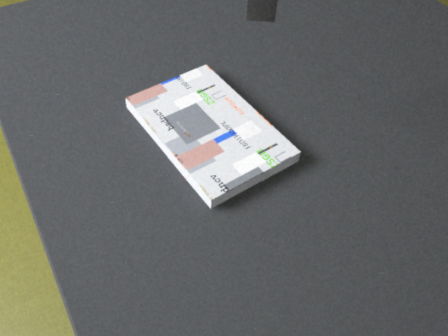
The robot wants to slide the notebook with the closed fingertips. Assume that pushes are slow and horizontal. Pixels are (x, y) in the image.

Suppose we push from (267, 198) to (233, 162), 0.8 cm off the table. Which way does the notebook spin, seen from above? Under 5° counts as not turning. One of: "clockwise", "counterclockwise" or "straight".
straight
